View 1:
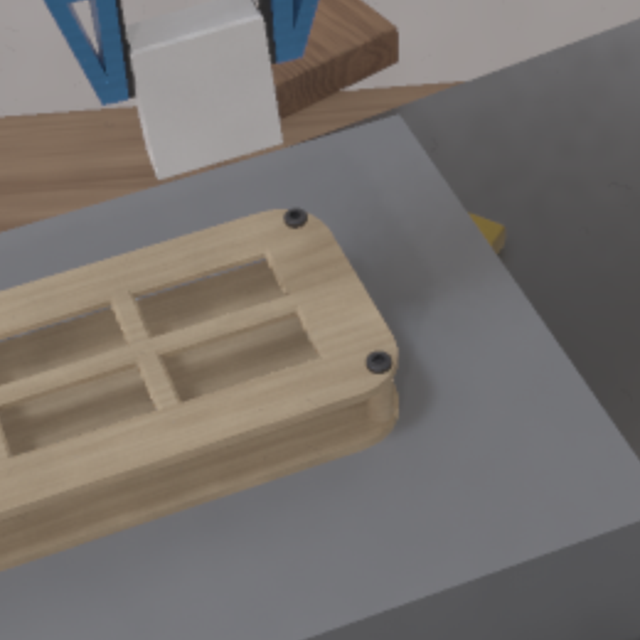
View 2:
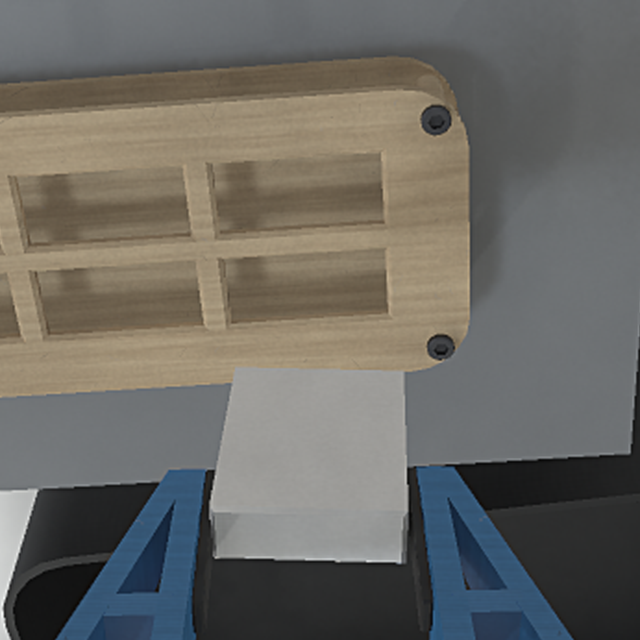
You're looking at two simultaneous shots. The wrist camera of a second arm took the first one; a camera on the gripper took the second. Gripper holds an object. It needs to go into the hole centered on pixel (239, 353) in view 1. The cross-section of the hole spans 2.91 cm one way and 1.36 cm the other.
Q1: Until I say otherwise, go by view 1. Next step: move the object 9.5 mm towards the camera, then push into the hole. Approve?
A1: Not yet. Tilt the object's back end 3 deg right, pivoting on its leading end. Roll it 4 deg counterclockwise, as seen from its back end. Then make that move, and slide it straight in.

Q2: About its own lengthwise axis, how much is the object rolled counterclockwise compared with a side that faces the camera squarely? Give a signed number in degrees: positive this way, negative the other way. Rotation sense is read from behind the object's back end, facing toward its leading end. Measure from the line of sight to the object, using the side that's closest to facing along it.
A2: +8

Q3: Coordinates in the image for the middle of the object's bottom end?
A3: (215, 149)

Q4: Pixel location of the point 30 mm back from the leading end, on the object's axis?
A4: (190, 21)

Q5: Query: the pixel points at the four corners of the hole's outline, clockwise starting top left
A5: (159, 351), (295, 308), (320, 354), (180, 399)

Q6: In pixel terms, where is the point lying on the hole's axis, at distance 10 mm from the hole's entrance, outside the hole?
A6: (235, 317)

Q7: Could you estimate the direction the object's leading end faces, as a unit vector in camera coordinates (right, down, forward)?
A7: [0.14, 0.71, 0.69]

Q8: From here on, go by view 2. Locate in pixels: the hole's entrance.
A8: (306, 288)

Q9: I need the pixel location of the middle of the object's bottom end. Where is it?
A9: (319, 390)

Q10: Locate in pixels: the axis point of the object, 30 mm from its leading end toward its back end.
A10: (308, 536)

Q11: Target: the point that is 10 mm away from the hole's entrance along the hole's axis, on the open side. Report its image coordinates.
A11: (307, 317)

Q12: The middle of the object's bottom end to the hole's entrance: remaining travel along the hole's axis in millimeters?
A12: 45.0 mm

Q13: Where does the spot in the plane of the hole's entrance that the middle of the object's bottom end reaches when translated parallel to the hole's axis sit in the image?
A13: (316, 243)

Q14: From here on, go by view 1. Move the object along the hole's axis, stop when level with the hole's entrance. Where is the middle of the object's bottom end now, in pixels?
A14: (235, 318)
